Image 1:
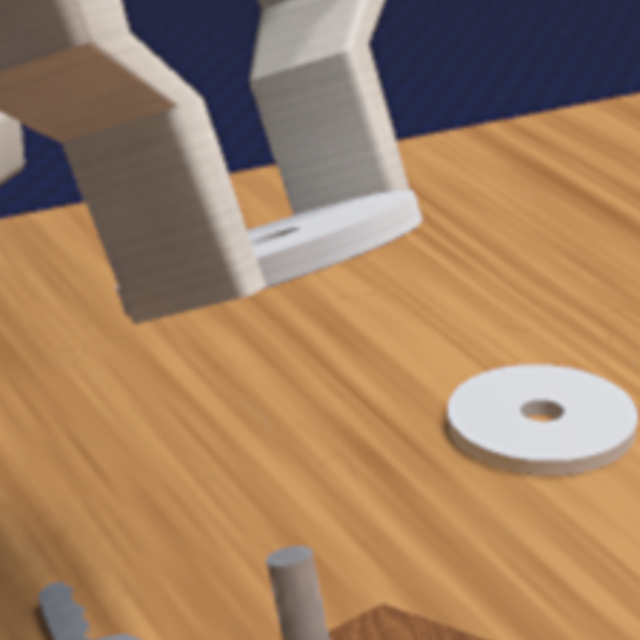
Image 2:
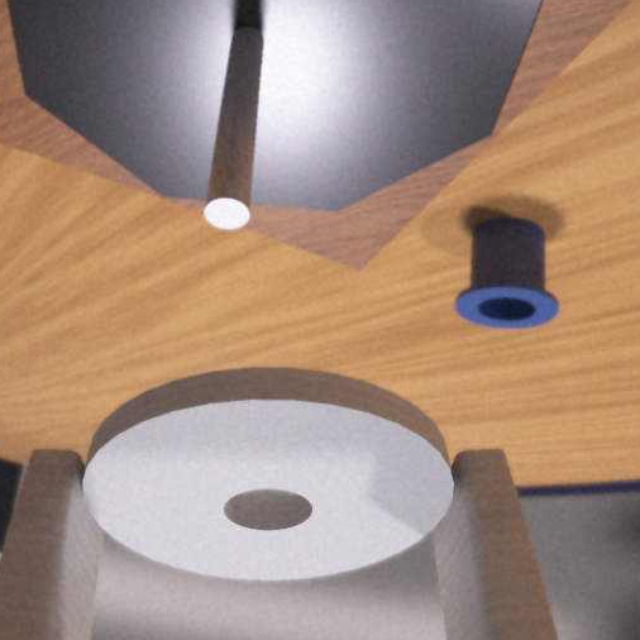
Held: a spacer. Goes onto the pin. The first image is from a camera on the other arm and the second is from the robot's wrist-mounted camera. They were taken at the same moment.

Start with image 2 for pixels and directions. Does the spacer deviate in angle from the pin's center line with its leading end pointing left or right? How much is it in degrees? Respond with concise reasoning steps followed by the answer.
Leading end at (268, 480)
10 mm back along its center line: (268, 552)
If it were straight, that would be at (264, 556)
The difference has a component of 2.8 px right
At about 8.41 px/mm, that's 2.8 / 8.41 = 0.3 mm
Its back end leans asin(0.3 / 10) = 2° that way, so its leading end points left
Answer: 2 deg left
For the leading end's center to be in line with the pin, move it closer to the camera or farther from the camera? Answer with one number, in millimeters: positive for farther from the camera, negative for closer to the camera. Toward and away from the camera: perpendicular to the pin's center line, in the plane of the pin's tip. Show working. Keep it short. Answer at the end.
Image 2: leading end at (268, 480), pin at (226, 214)
Image 1: leading end at (274, 267), pin at (289, 555)
Let g be the gap along the axis, d the offset away from image 2's camera, and s the offset to the right in image 2
s ≈ 8.5 mm
In image 2 it looks 32.1 mm out along the axis: 0.74 g + 0.67 d - 0.04 s = 32.1
In image 1 it looks 41.6 mm out along the axis: 0.93 g - 0.21 d + 0.31 s = 41.6
Solving: g = 42.3 mm, d = 1.7 mm
Answer: -1.7
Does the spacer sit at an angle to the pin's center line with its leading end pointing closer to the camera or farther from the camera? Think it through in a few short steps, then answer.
If it were straight, the spacer would be seen about 69° from end-on
It's seen about 59° from end-on
Its back end leans 69 - 59 = 10° closer to the camera, so its leading end points farther from the camera
Answer: Farther
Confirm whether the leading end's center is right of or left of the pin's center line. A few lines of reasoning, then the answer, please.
Leading end at (268, 480), pin at (226, 214)
Gap along the axis ≈ 42.4 mm
Pushed straight on, it lands at (280, 224)
Its miss has a component of 54.2 px right
Scale that way ≈ 6.36 px/mm
Offset = 54.2 / 6.36 = 8.5 mm
Answer: Right
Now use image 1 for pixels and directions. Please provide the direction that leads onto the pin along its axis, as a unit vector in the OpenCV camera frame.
[0.16, 0.95, 0.28]
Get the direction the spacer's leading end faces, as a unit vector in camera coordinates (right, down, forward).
[0.30, 0.94, 0.17]
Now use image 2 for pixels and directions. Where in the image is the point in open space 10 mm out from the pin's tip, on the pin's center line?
(221, 263)
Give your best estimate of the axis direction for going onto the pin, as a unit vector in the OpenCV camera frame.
[0.05, -0.82, 0.56]
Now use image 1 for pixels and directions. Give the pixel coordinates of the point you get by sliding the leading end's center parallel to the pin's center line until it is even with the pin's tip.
(325, 532)
